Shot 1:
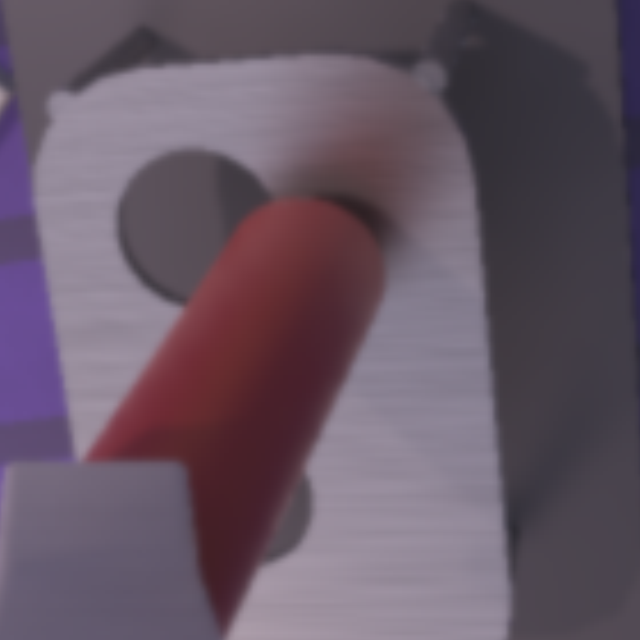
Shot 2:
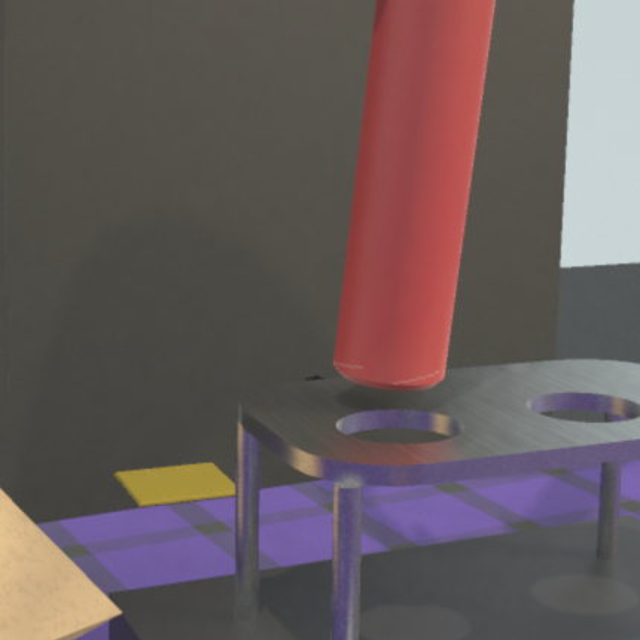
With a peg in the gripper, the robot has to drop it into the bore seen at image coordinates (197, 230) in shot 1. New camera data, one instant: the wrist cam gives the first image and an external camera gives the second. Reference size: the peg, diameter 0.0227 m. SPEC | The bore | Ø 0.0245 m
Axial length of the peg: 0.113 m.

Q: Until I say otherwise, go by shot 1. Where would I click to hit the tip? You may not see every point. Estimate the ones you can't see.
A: [308, 268]
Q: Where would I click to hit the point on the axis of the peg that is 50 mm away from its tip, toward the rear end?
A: [212, 438]
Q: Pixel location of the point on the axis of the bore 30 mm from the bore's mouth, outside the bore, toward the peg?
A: [145, 301]
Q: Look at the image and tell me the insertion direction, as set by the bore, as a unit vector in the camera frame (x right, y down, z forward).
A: [0.26, -0.35, 0.90]
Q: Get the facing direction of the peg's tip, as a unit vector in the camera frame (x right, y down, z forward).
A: [0.30, -0.42, 0.86]
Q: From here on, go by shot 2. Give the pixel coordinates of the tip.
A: [387, 377]
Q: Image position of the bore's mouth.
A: [400, 425]
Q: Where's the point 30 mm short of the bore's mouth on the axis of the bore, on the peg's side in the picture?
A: [404, 271]
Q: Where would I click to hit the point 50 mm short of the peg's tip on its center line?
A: [419, 131]
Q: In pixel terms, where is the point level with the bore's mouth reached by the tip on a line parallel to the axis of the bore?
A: [387, 403]
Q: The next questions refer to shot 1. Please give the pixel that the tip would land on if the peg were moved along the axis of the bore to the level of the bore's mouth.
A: [315, 256]
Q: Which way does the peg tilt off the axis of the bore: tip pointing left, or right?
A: right
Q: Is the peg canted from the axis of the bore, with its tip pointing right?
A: yes
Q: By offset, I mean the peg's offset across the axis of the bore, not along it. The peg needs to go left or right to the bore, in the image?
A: Left
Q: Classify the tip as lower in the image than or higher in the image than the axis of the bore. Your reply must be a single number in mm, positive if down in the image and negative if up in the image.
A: 2.4
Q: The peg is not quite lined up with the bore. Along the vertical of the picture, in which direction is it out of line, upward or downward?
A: Downward
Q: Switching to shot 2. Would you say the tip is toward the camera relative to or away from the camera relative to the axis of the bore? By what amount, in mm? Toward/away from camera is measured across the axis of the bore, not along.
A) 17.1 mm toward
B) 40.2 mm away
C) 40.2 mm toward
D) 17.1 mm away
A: D
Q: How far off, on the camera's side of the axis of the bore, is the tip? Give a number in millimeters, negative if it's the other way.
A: -17.1
